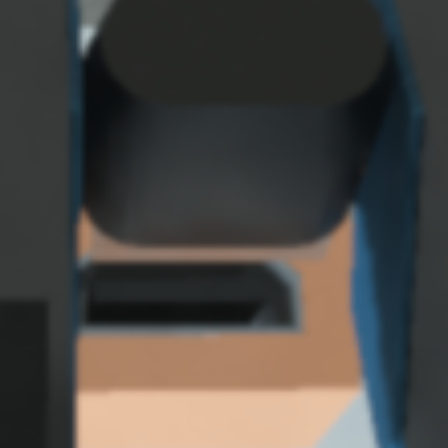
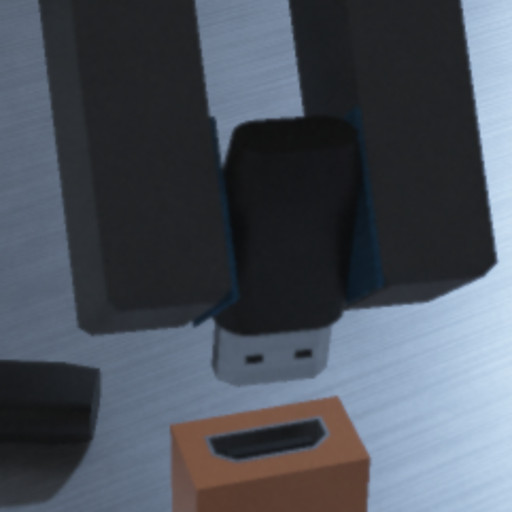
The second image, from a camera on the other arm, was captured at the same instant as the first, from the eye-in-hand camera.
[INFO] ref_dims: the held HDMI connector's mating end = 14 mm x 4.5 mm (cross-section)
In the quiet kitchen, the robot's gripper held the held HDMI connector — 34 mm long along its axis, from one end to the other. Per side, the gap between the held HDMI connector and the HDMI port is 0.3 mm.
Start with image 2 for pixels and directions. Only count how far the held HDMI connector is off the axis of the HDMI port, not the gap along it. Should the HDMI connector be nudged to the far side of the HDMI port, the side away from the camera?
Yes
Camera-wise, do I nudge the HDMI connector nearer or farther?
farther
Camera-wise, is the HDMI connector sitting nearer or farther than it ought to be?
nearer
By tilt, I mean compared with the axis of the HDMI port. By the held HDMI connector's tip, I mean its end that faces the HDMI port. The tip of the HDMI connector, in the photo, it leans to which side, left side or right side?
left
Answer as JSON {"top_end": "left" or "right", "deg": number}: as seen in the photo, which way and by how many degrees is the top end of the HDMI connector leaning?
{"top_end": "right", "deg": 3}
